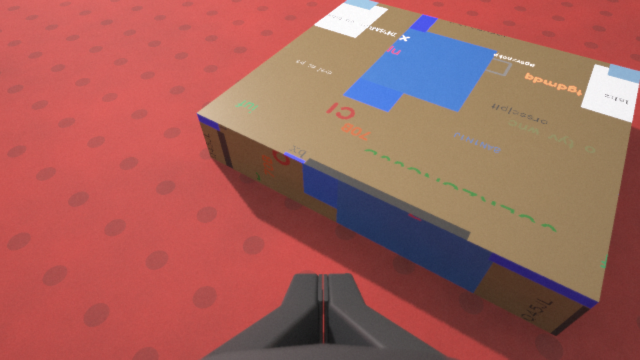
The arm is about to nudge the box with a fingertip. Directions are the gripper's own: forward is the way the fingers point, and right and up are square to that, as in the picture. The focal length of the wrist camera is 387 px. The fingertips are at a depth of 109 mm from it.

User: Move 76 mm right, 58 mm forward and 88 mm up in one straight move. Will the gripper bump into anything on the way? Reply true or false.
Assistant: true

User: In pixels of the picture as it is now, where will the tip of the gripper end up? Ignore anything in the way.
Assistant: (514, 28)

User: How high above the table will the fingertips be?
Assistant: 44 mm

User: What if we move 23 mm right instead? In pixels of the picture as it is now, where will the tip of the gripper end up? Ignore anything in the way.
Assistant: (403, 311)

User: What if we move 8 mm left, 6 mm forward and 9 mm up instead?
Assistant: (295, 272)

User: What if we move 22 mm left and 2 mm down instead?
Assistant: (247, 320)
